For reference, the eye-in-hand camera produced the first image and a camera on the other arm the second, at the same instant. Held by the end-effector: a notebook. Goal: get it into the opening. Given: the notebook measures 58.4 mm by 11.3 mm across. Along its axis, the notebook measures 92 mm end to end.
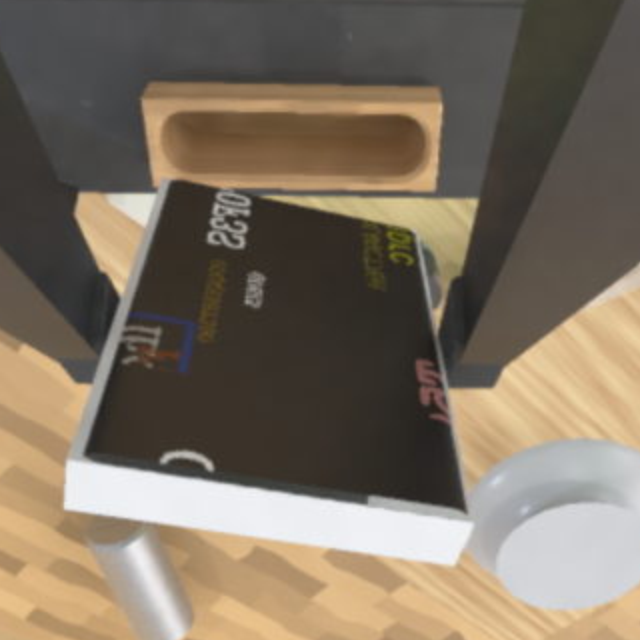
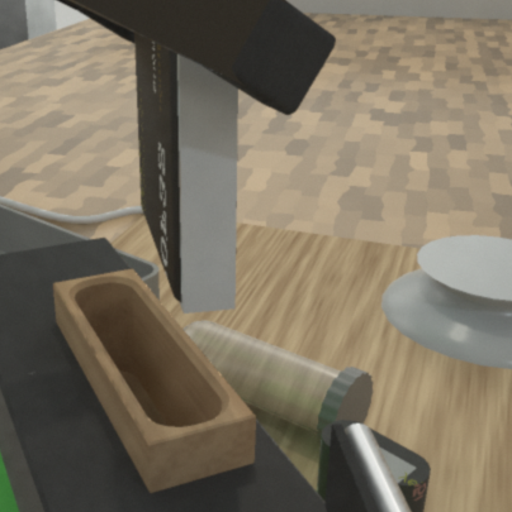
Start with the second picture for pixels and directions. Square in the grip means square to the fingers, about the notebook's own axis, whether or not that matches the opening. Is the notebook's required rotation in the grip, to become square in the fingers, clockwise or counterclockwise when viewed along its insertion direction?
Counterclockwise
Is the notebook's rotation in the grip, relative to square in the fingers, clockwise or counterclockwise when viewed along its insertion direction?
Clockwise
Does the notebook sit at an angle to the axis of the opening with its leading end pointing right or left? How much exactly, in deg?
right, 1°
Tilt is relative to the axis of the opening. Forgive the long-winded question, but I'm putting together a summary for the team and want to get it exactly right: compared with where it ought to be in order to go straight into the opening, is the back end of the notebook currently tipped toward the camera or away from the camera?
Away
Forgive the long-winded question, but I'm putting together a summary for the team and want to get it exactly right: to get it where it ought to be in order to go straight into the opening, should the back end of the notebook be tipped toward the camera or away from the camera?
Toward
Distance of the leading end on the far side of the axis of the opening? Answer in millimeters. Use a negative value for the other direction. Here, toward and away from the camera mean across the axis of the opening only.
4
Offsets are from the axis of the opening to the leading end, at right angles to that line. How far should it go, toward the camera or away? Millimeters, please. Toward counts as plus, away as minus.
+4 mm
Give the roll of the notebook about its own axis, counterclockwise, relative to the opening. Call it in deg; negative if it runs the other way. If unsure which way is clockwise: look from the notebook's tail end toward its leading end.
-13
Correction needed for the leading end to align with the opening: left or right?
left
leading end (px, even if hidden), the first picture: (291, 224)
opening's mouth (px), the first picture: (293, 146)
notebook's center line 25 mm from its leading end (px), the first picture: (288, 281)
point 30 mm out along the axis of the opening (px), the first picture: (285, 202)
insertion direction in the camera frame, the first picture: [0.00, -0.63, 0.78]
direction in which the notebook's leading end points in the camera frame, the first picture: [-0.03, -0.63, 0.77]
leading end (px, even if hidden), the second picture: (181, 248)
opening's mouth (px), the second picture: (139, 339)
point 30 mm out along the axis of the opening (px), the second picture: (135, 210)
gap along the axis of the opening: 20 mm
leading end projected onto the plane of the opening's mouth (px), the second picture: (182, 328)
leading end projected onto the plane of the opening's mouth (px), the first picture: (296, 188)
